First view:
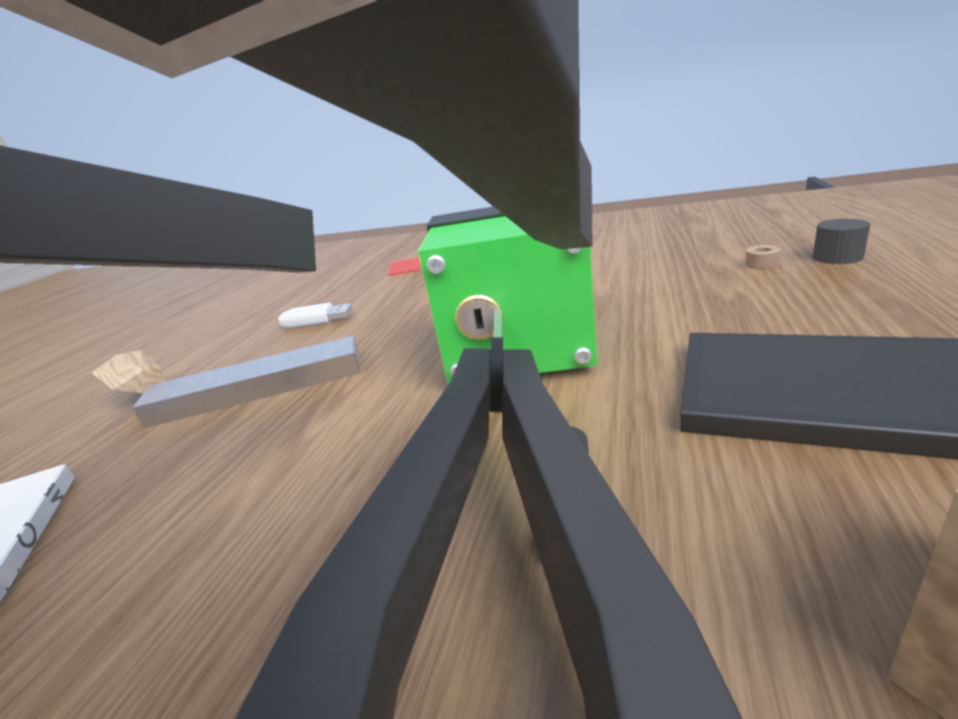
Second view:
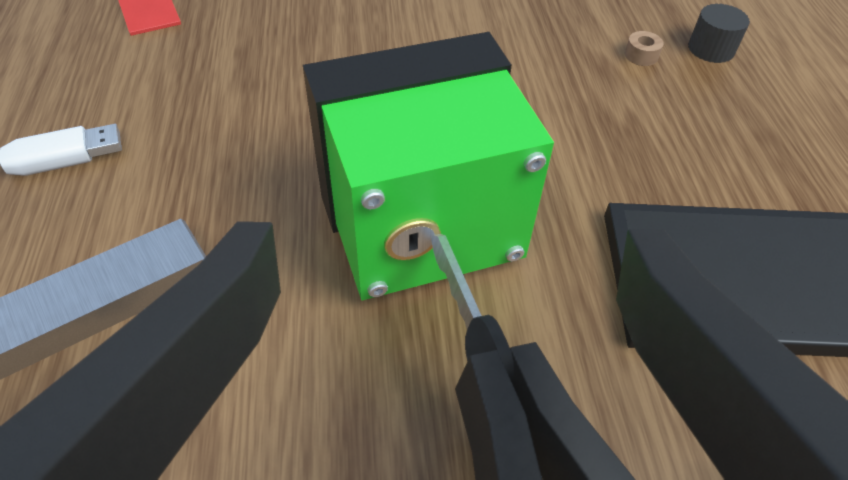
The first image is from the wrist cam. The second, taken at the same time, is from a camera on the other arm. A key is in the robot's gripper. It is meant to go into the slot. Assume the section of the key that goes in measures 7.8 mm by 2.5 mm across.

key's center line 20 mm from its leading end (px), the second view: (458, 289)
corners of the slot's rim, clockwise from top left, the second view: (408, 234), (418, 232), (417, 249), (408, 251)
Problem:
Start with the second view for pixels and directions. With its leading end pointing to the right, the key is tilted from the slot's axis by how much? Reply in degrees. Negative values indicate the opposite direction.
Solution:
0
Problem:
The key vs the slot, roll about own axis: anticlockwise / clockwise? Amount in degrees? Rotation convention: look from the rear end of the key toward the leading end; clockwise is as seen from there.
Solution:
9 degrees clockwise
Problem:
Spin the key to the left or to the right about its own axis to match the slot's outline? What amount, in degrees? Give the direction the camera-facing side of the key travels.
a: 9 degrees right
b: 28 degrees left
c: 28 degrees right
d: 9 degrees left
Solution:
d
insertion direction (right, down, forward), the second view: [-0.32, -0.75, 0.58]
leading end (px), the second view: (435, 236)
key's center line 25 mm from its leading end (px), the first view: (497, 346)
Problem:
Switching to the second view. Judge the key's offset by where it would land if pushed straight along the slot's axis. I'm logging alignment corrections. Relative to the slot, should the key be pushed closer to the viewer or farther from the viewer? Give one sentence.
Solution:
It should be pushed closer to the viewer.
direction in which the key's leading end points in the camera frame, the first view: [0.04, -0.47, 0.88]
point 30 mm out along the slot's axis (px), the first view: (474, 355)
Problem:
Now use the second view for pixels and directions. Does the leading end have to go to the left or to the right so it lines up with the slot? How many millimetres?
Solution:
6.8 mm left
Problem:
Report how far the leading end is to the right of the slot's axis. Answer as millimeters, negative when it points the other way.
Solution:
6.8
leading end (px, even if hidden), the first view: (497, 316)
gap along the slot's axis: 0.2 mm
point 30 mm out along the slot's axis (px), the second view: (446, 323)
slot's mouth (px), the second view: (413, 241)
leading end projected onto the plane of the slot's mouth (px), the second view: (435, 236)
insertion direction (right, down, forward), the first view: [0.04, -0.46, 0.88]
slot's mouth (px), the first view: (478, 318)
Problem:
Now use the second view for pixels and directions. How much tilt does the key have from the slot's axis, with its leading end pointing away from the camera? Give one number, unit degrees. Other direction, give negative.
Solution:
-1
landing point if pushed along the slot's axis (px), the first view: (497, 316)
